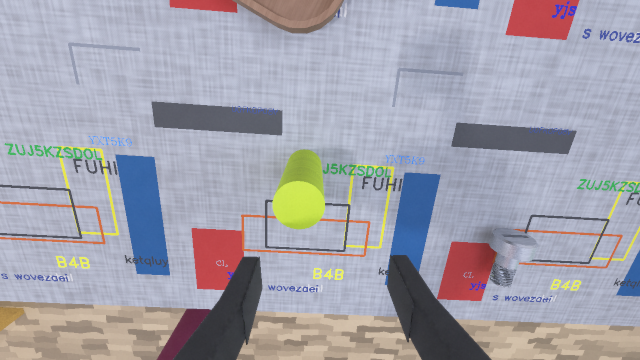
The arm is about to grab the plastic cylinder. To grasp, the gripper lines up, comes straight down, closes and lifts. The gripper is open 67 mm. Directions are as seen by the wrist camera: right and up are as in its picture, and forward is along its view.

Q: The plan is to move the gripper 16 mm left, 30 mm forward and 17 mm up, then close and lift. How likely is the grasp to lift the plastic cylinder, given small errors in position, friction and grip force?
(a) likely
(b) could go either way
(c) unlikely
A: c

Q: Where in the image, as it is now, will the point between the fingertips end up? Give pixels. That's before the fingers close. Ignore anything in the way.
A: (299, 229)

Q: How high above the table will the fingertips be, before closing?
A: 97 mm

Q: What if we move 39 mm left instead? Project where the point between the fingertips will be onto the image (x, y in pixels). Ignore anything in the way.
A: (250, 272)

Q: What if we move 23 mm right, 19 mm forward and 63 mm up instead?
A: (363, 154)

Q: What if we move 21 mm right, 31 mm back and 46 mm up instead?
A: (377, 186)

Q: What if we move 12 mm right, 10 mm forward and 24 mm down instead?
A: (346, 307)

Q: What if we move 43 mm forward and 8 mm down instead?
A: (323, 262)

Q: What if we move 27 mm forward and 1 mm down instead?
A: (324, 259)

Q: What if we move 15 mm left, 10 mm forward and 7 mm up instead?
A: (297, 252)

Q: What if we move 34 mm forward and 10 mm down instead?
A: (324, 269)
